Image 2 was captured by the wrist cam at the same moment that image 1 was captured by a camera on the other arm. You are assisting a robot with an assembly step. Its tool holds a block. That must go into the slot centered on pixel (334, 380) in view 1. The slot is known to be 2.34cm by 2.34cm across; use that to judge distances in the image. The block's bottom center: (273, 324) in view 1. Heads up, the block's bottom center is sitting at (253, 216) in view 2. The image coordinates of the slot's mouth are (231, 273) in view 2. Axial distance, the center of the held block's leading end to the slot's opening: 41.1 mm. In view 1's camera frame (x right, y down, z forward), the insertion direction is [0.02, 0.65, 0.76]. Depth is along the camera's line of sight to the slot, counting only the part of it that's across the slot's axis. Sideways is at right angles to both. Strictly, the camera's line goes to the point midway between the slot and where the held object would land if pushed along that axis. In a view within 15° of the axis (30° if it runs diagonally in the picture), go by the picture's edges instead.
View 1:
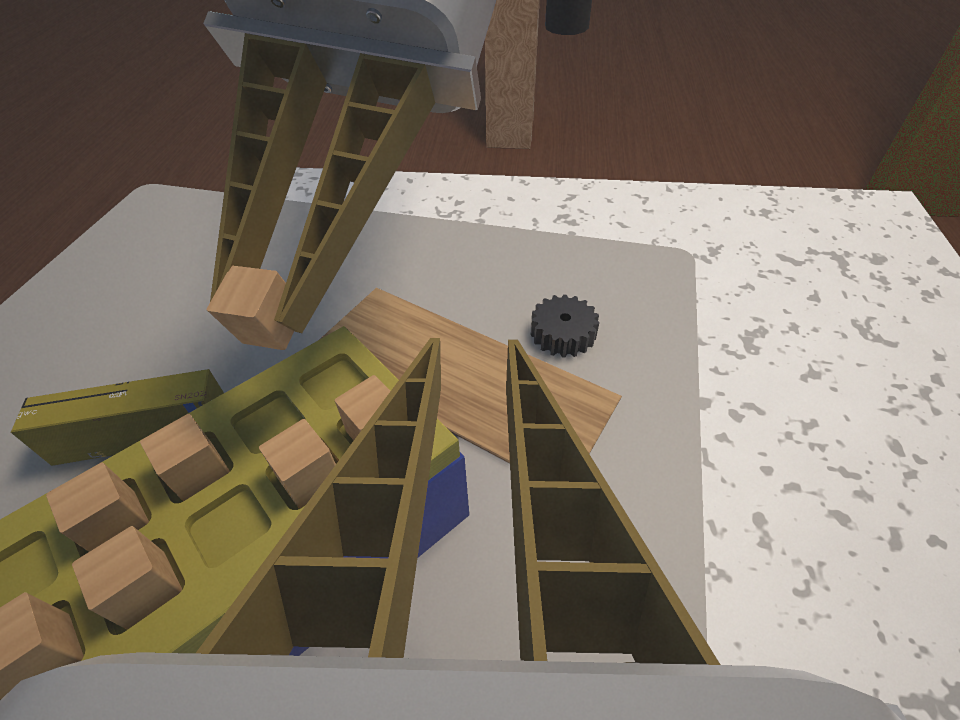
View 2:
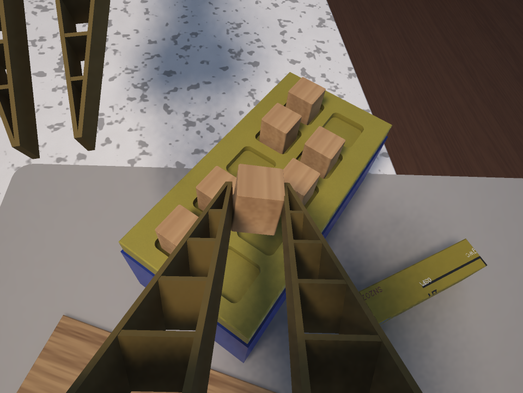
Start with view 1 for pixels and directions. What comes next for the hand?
Tilt the block's tail end 12° right and 7° farther from the camera, pivoting on its bottom. Turn it 33° clockwise, as seen from its tail end. Shift the block 13 mm right and 2 mm farther from the camera. Then slide it straight in.
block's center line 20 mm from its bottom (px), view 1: (242, 291)
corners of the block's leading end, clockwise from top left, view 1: (262, 300), (305, 306), (285, 350), (240, 343)
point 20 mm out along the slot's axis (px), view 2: (231, 258)
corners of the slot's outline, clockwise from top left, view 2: (226, 243), (263, 268), (235, 306), (197, 278)
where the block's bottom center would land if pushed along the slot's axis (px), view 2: (248, 254)
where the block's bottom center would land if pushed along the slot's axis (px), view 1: (304, 395)
